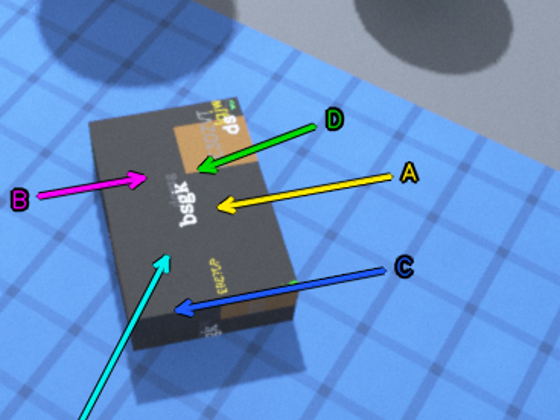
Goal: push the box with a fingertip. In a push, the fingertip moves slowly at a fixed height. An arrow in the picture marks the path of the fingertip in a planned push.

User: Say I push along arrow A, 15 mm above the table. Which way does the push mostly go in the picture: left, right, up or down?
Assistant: left

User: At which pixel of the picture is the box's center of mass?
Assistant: (187, 218)

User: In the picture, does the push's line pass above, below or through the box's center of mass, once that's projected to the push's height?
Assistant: Through it

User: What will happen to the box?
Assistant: It slides along with almost no turn.
